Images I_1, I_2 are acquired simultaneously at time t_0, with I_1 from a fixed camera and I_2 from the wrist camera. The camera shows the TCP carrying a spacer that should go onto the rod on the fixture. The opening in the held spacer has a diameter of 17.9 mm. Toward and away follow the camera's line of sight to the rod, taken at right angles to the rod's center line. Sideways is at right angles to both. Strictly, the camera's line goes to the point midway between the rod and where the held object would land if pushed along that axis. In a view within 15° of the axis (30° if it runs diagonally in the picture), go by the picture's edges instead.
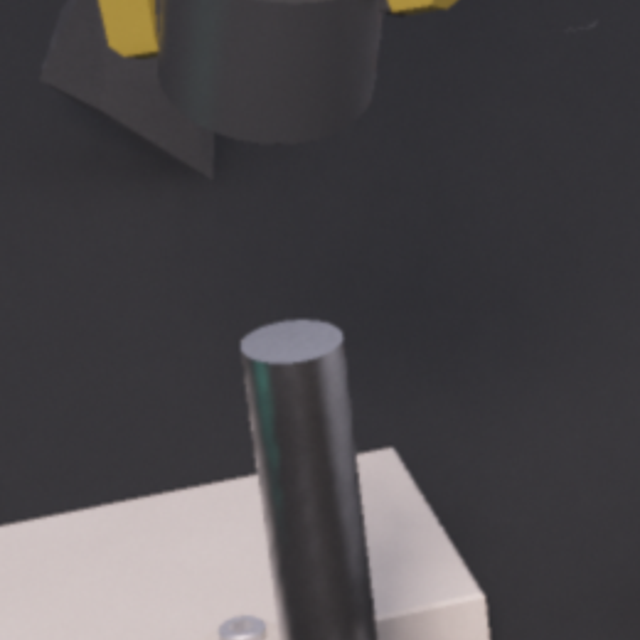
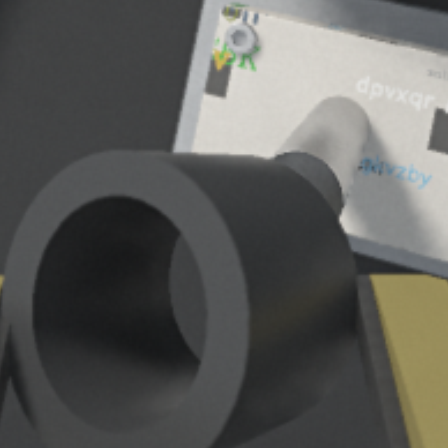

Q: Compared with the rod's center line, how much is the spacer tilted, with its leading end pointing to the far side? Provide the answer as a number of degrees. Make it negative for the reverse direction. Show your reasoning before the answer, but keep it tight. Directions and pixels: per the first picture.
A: If it were straight, the spacer would be seen about 70° from end-on
It's seen about 51° from end-on
Its back end leans 70 - 51 = 19° to the near side, so its leading end points to the far side
Answer: +19
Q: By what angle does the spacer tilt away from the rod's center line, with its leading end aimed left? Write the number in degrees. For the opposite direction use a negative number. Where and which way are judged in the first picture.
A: +9
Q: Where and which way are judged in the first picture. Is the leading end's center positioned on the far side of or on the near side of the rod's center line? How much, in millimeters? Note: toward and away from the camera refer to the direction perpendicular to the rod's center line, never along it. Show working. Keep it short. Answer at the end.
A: The first picture: leading end at [266, 77], rod at [291, 341]
The second picture: leading end at [243, 284], rod at [297, 197]
Let g be the gap along the axis, d the offset away from the first picture's camera, and s the offset to the right in the first picture
s ≈ 0.8 mm
In the first picture it looks 31.4 mm out along the axis: 0.91 g + 0.41 d = 31.4
In the second picture it looks -0.2 mm across the axis (right is positive): 0.91 d - 0.41 s = -0.2
Solving: g = 34.4 mm, d = 0.1 mm
Answer: far side, 0.1 mm
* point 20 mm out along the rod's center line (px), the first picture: [273, 191]
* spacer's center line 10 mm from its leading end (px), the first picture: [272, 10]
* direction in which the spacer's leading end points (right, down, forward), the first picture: [-0.21, 0.71, 0.67]
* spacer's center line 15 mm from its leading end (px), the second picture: [156, 301]
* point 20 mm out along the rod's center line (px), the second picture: [273, 238]
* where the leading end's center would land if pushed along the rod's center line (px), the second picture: [293, 202]
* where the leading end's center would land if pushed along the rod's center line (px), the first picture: [298, 340]
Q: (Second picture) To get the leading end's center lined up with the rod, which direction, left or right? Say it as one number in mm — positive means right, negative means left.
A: +0.2
